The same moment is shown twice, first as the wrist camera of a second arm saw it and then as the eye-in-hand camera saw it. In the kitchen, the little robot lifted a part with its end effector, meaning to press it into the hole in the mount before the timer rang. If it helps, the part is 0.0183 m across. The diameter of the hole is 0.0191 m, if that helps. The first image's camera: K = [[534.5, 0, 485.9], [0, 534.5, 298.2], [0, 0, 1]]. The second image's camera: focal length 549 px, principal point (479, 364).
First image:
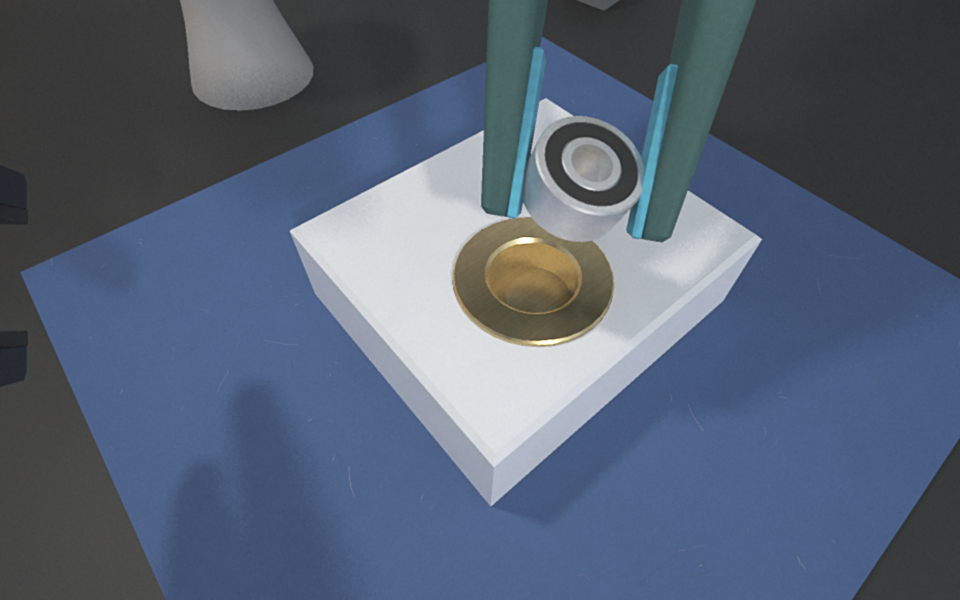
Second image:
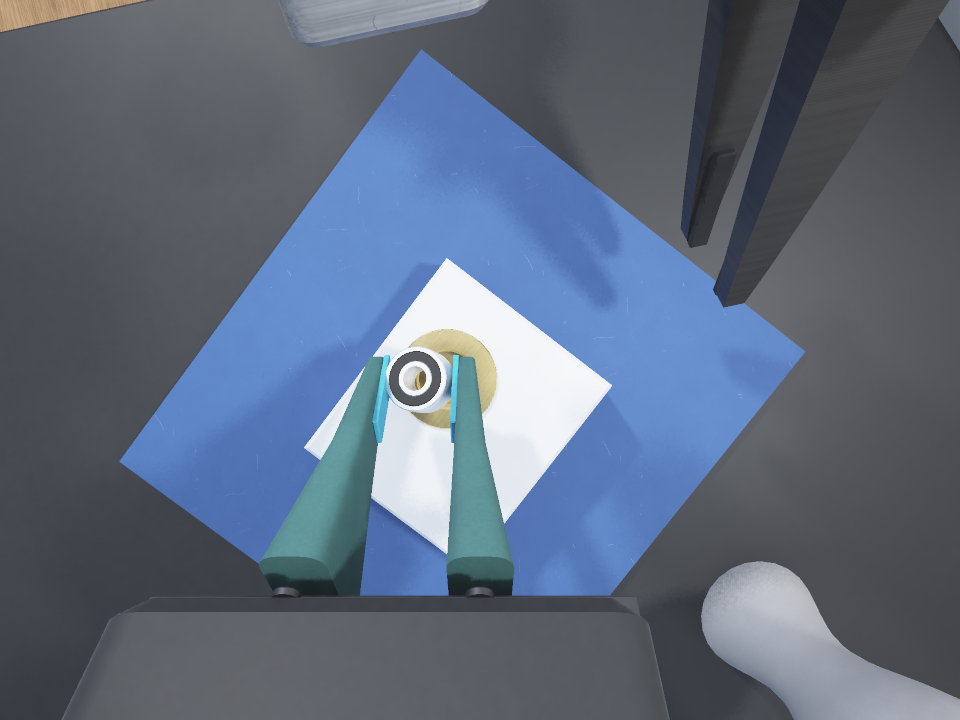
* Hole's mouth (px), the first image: (533, 273)
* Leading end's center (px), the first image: (571, 193)
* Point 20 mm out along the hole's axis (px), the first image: (542, 204)
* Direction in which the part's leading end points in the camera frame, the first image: [-0.21, 0.36, 0.91]
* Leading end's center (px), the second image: (425, 381)
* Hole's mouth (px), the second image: (446, 379)
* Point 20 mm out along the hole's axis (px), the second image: (442, 385)
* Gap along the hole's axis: 24.9 mm
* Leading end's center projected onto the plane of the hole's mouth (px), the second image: (433, 374)
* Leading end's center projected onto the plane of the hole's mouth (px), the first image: (554, 283)

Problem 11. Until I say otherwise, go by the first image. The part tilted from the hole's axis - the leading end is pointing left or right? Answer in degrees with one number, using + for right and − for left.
-14.1

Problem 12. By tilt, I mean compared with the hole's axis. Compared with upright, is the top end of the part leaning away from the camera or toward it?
toward

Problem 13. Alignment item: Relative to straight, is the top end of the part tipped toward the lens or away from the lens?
The top end is tipped 12.3° toward the lens.

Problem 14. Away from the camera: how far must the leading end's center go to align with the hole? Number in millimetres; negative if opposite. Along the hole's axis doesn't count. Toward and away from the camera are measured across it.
1.6

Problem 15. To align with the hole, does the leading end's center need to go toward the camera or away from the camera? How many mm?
1.6 mm away

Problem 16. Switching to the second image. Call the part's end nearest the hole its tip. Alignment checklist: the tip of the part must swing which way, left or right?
left

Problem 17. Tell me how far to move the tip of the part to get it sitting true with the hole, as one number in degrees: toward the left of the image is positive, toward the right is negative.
14.3°
